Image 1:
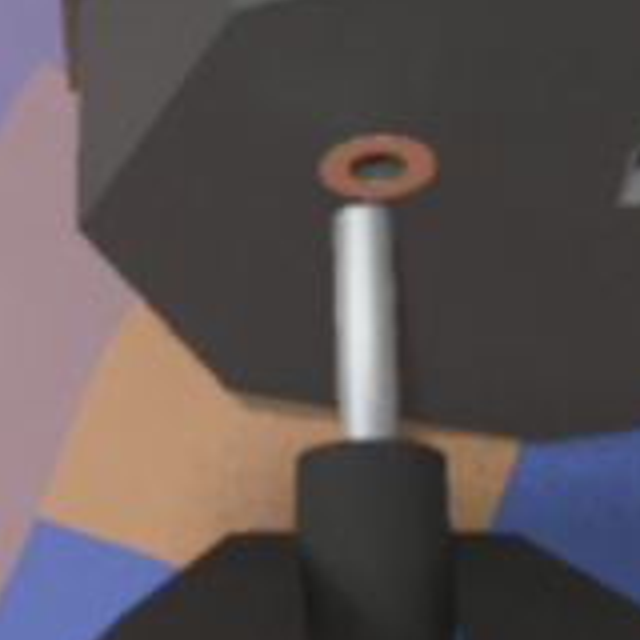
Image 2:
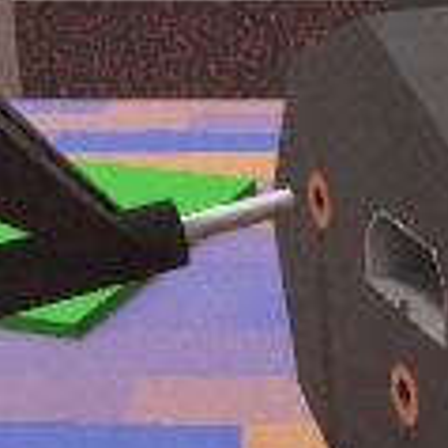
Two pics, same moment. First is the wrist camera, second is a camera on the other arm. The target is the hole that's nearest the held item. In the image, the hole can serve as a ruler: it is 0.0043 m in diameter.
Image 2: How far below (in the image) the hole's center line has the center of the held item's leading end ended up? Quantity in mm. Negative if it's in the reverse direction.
-0.6
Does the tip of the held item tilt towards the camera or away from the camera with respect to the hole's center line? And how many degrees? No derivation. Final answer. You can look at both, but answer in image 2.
4.2 degrees towards
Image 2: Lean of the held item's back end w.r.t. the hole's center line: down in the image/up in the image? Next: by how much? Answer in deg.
6.5 degrees down
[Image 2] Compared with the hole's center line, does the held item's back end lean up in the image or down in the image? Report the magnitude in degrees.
6.5 degrees down
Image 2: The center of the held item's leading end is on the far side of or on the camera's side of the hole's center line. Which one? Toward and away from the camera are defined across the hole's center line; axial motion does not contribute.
far side
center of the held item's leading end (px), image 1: (362, 210)
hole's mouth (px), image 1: (377, 167)
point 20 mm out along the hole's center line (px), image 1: (398, 425)
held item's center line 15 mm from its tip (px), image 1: (369, 417)
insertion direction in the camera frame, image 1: [-0.03, -0.79, 0.61]
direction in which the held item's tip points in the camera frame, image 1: [0.00, -0.87, 0.50]
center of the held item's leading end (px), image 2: (293, 200)
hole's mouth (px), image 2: (319, 200)
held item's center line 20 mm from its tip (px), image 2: (165, 235)
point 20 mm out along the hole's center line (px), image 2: (191, 219)
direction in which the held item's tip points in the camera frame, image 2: [0.93, -0.26, 0.25]
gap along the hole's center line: 3.6 mm
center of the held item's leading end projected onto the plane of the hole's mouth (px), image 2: (315, 197)
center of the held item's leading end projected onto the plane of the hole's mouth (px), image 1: (358, 167)
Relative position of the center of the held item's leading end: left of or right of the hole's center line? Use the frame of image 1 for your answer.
left
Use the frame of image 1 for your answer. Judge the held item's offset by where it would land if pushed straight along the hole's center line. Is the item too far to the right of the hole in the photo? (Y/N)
N
